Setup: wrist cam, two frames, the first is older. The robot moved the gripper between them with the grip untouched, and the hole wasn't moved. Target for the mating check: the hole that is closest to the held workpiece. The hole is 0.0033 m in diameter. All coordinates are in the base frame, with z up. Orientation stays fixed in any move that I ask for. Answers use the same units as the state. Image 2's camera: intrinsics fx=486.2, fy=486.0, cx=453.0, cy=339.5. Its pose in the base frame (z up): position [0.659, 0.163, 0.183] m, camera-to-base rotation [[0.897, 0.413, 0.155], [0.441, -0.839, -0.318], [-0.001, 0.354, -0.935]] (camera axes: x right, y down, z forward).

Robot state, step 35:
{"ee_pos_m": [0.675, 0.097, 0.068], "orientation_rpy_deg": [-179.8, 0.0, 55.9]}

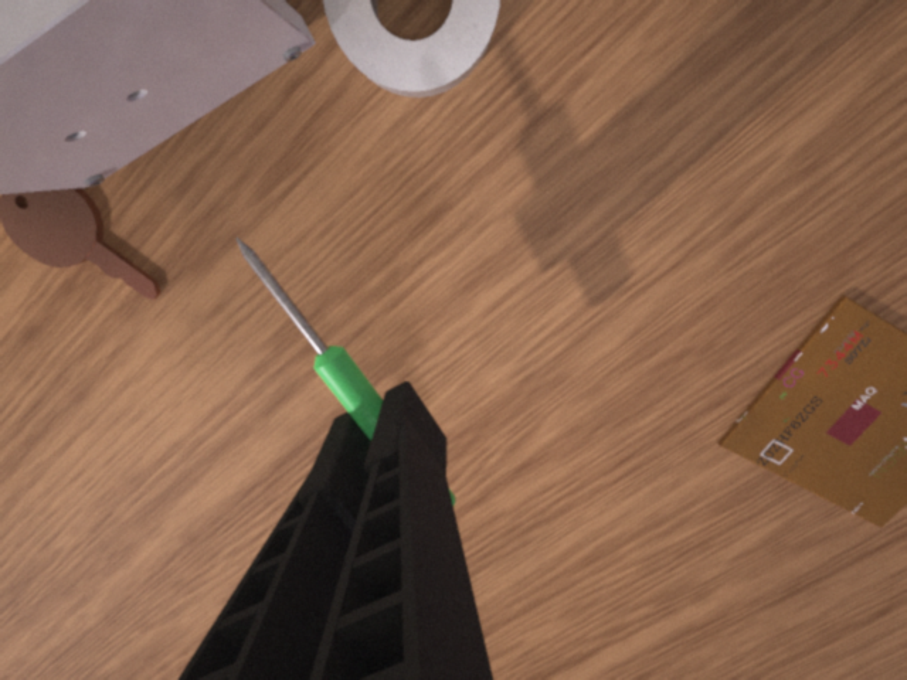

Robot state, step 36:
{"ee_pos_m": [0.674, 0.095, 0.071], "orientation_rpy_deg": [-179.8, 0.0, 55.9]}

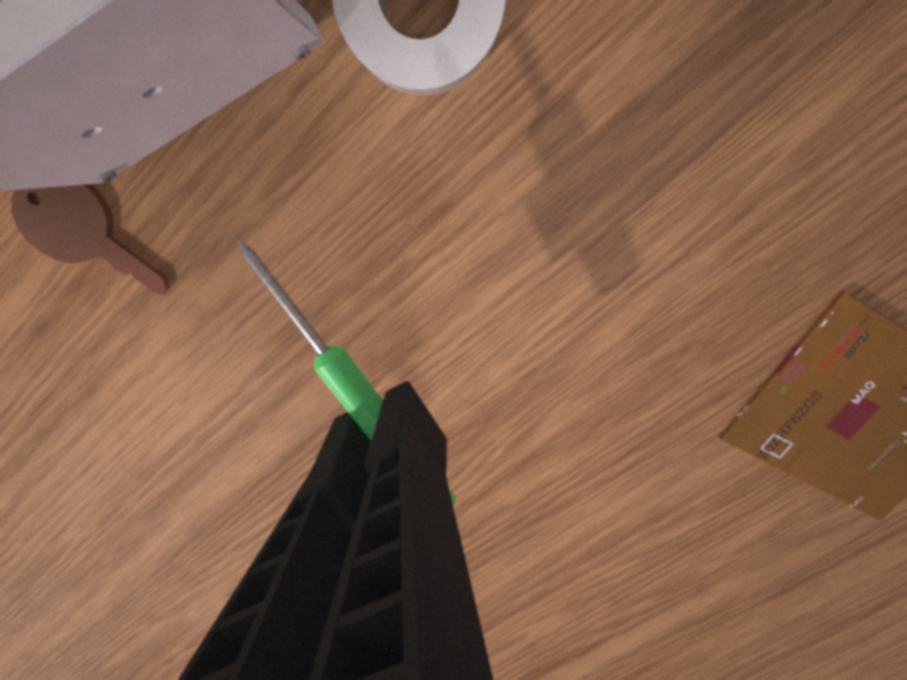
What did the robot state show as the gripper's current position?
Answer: [0.674, 0.095, 0.071]
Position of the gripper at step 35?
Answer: [0.675, 0.097, 0.068]
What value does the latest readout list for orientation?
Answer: [-179.8, 0.0, 55.9]
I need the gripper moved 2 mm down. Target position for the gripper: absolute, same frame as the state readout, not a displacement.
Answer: [0.674, 0.095, 0.069]
